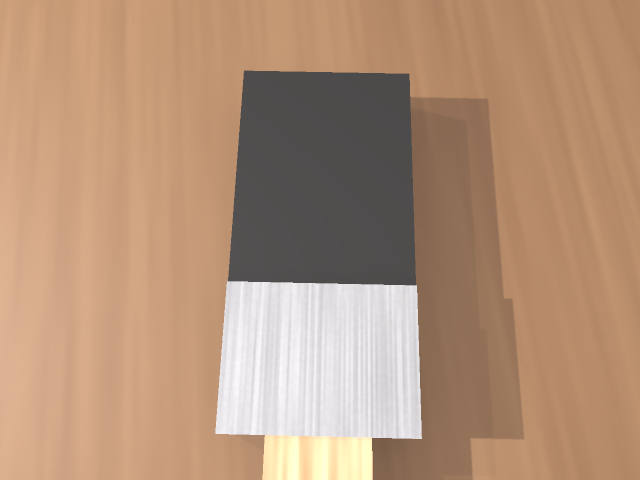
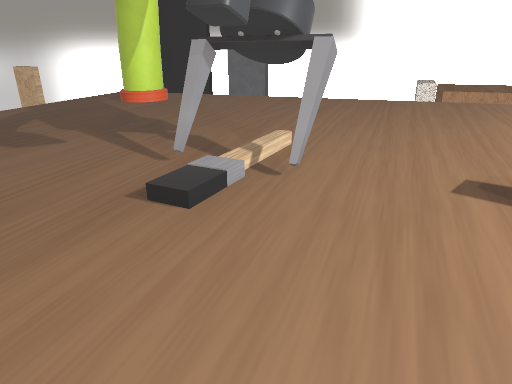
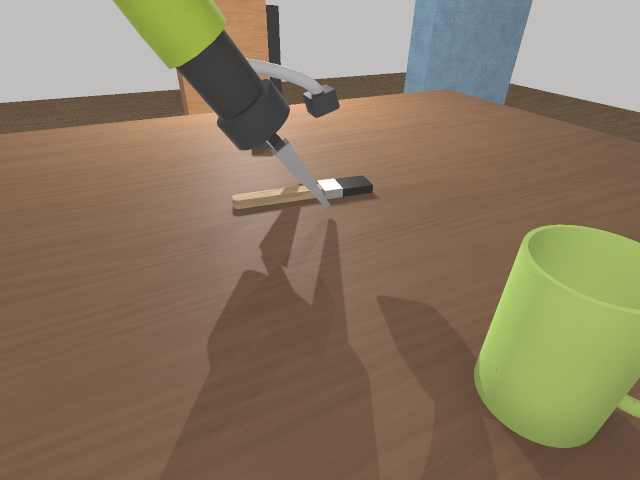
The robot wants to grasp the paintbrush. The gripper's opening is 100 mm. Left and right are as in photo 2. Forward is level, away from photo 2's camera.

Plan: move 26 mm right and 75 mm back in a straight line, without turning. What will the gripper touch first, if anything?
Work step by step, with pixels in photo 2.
Path of the gripper's tip: [231, 157] to [265, 189]
Height above the table: 10 mm to 10 mm
After 48 mm, a finger hits the paintbrush at [188, 165].
Answer: The paintbrush
